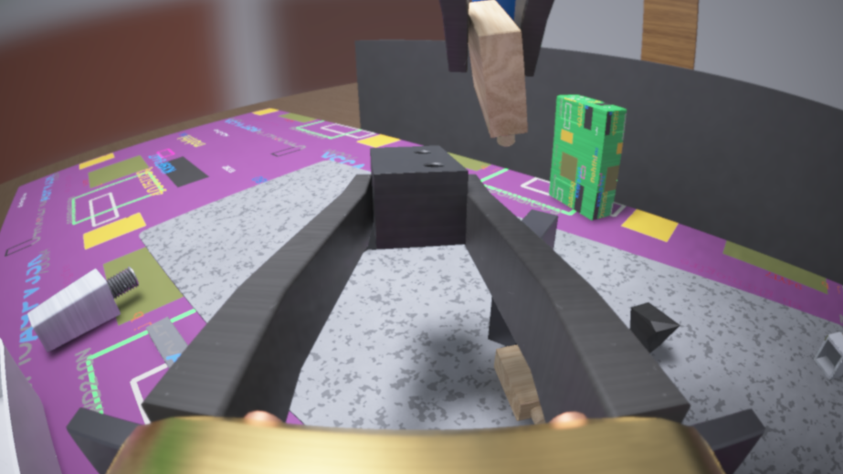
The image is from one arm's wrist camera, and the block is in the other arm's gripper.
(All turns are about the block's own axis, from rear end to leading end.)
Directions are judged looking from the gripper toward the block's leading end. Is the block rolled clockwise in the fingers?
No

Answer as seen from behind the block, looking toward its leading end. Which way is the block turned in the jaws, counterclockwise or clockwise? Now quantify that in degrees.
Counterclockwise, 8 degrees

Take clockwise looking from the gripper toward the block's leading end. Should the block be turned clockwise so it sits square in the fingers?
Yes

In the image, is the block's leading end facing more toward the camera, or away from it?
Away
